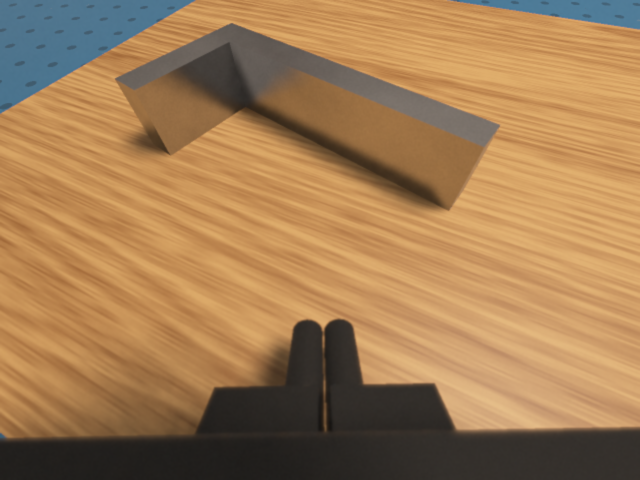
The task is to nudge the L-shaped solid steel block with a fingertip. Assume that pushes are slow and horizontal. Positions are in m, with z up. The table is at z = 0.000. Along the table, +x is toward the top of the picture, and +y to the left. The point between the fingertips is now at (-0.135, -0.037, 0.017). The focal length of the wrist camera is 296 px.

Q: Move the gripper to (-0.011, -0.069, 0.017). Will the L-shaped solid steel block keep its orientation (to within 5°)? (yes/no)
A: no

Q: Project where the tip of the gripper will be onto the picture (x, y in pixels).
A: (384, 84)
